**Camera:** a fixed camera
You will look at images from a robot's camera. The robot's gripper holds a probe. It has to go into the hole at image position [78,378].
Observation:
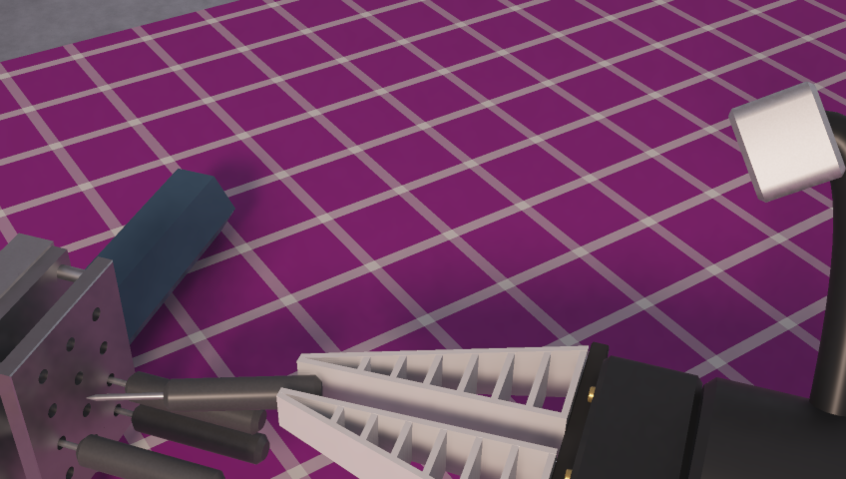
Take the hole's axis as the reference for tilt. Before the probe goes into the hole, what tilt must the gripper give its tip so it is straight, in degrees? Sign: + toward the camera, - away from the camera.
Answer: -11°
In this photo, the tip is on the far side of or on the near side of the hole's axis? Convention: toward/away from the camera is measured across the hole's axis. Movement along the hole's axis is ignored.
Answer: near side
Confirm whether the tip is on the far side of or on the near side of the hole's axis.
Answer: near side
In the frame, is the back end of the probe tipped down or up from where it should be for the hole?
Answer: up
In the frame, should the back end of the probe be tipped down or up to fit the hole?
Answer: down
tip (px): (86, 397)
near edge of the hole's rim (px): (75, 377)
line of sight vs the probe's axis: 74°
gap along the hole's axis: 8.4 mm
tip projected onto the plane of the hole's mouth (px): (63, 391)
